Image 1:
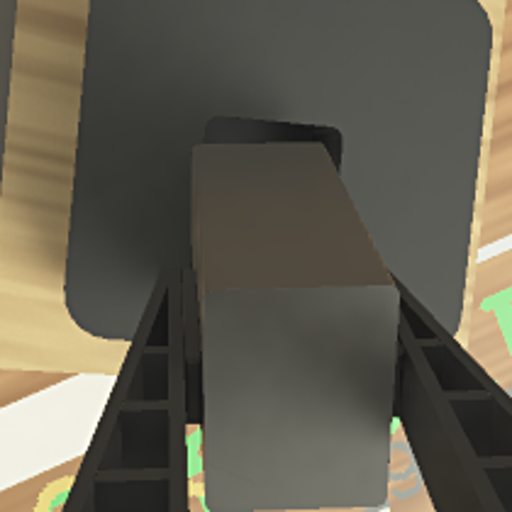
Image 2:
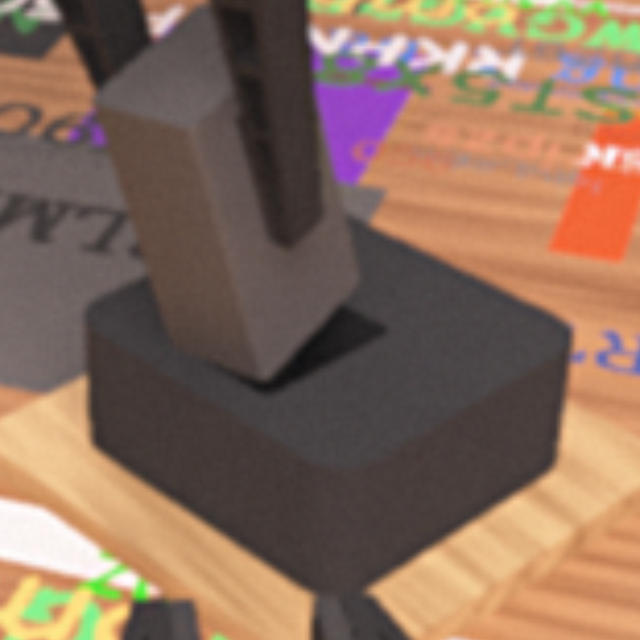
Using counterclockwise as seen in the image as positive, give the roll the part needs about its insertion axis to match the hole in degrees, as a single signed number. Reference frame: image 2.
-7.3

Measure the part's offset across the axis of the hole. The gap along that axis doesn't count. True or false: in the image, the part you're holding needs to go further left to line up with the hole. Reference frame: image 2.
False

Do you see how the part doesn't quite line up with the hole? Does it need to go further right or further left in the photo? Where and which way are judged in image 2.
It needs to go further right.

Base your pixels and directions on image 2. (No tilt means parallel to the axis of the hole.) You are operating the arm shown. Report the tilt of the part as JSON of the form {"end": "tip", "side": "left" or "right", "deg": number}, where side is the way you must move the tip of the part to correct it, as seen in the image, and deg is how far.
{"end": "tip", "side": "left", "deg": 13.1}

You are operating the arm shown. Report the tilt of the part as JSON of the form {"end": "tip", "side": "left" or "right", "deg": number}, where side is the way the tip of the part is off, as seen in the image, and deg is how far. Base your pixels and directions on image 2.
{"end": "tip", "side": "right", "deg": 13.1}

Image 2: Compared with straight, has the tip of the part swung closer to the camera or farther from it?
farther

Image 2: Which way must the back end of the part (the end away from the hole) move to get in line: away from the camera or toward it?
Away from the camera

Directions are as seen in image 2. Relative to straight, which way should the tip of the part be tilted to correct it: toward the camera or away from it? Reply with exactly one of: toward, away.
toward
